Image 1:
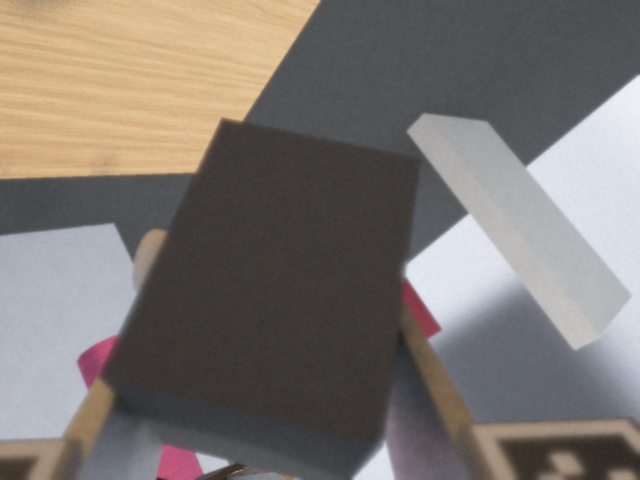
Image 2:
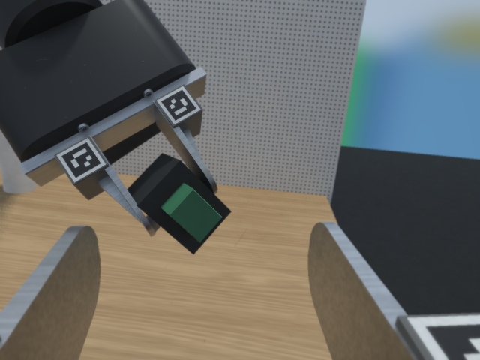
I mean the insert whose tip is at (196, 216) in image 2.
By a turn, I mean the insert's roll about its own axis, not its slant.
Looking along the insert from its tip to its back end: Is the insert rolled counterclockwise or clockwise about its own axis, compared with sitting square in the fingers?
counterclockwise
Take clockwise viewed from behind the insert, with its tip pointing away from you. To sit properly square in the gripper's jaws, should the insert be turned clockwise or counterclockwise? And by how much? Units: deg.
counterclockwise, 15.2°
